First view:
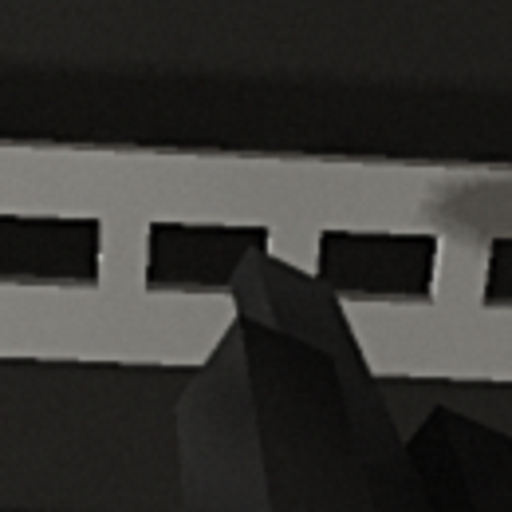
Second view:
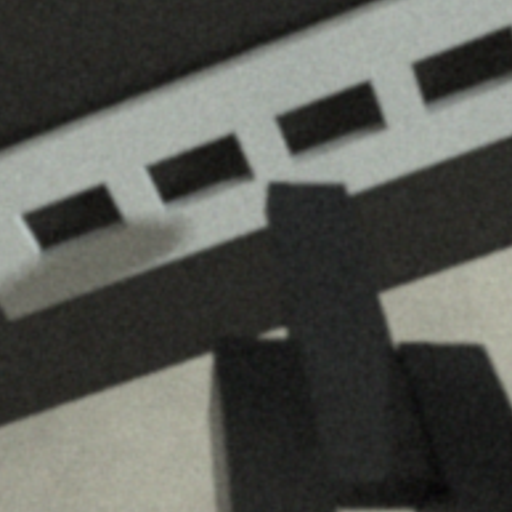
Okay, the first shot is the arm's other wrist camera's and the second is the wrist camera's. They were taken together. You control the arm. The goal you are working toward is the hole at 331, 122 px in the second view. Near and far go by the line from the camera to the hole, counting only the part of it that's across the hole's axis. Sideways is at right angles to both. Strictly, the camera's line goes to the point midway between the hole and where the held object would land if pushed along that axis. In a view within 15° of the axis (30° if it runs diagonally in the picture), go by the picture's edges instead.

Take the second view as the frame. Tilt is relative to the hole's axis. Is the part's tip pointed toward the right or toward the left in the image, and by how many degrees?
Toward the right, 3°

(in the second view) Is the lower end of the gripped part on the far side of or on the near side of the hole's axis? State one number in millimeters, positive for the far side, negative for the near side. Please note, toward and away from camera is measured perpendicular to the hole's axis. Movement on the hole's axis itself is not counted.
3.9

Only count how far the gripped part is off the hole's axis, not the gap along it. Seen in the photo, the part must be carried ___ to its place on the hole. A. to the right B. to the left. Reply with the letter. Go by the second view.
A

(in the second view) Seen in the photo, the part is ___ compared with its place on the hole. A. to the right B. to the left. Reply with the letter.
B

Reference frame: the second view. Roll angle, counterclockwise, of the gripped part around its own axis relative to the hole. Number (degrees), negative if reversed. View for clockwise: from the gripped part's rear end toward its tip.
-25

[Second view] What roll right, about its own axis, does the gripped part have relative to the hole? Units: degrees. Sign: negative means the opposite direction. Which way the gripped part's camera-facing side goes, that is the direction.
25

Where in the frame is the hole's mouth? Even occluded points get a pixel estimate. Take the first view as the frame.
x=208, y=259

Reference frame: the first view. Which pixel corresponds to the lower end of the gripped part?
x=279, y=281

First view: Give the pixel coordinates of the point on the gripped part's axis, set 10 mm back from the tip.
x=291, y=313

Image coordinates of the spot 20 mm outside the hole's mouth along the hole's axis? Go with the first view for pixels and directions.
x=218, y=319

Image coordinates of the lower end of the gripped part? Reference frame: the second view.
x=304, y=195

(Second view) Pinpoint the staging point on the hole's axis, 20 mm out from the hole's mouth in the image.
x=355, y=182

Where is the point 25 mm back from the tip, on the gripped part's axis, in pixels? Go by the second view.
x=326, y=286

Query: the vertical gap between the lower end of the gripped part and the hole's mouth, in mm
13.9 mm

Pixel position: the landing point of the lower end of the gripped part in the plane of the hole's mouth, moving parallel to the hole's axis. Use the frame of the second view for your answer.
x=290, y=154

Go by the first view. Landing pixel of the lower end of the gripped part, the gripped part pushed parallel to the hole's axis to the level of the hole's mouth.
x=268, y=242
